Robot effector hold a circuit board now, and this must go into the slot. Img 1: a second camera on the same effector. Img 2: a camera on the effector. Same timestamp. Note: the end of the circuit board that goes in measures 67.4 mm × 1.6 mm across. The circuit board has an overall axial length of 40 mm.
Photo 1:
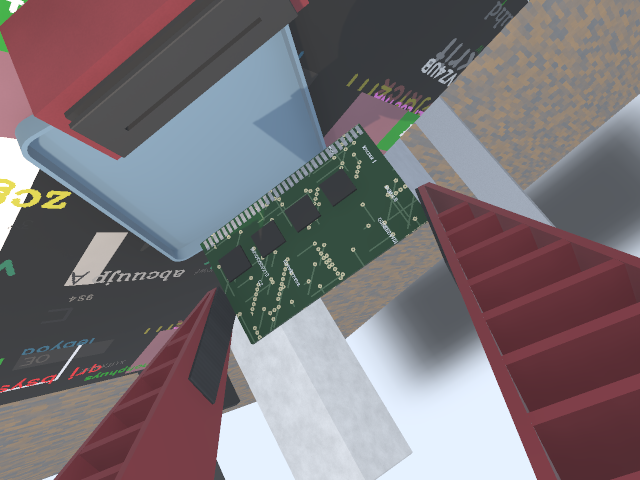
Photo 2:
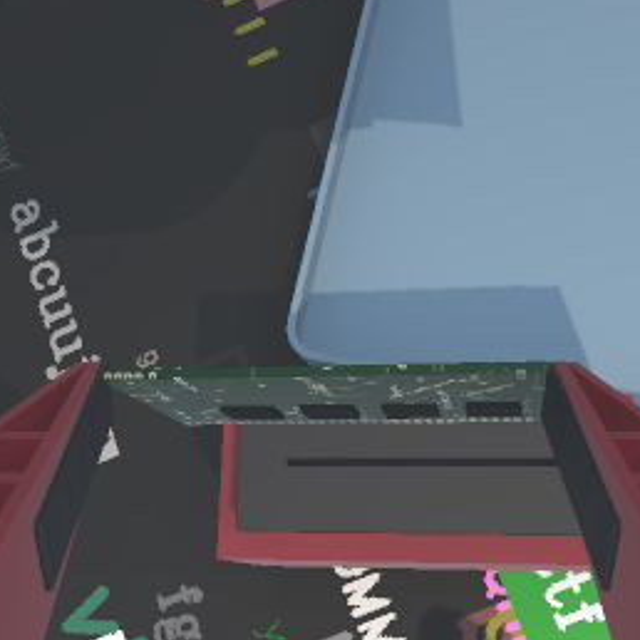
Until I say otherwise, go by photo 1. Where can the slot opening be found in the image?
[191, 75]

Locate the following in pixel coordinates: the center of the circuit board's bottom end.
[277, 185]

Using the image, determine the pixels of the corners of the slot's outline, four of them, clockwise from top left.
[125, 127], [257, 18], [260, 21], [129, 130]

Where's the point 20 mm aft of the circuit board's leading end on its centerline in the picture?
[306, 232]

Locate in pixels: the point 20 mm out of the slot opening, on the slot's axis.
[213, 111]

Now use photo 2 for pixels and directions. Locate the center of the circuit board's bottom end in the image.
[356, 419]

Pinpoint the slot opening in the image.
[419, 462]

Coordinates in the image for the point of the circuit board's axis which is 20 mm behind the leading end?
[337, 398]

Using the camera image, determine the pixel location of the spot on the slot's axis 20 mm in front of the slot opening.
[411, 450]

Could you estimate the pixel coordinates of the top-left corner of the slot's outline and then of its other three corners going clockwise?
[289, 458], [557, 457], [557, 466], [289, 466]

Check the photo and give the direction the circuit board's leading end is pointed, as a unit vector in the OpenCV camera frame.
[0.19, 0.23, 0.95]

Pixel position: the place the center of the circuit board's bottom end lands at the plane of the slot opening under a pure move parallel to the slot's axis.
[396, 464]

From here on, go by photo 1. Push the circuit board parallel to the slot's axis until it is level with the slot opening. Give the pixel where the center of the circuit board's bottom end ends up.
[202, 65]

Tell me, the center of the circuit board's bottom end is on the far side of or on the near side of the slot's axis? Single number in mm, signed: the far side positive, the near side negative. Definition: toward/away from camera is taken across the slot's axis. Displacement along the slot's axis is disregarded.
-1.6

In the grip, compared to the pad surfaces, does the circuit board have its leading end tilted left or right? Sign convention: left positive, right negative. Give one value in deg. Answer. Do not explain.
11

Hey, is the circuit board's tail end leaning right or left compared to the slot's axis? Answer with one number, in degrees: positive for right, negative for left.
0

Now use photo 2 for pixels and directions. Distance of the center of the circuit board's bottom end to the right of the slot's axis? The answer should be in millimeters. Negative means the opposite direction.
-5.8

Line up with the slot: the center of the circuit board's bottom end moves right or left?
right
